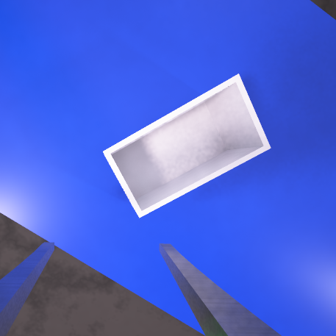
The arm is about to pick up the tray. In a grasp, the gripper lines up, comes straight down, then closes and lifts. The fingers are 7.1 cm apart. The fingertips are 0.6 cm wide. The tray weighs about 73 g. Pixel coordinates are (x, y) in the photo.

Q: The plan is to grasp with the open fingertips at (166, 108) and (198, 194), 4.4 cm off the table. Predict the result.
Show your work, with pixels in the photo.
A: Way in: clear.
The fingers overlap it by 0.7 cm from their tips.
Width at the pads: 5.9 cm
Once gripped, the pads press on it about 5° from head-on.
Weight: about 73 g
Center of mass: (173, 152), 0.2 cm horizontally from the middle of where it's gripped
The pads can hold that.
Answer: It's held firmly, and lifts cleanly.
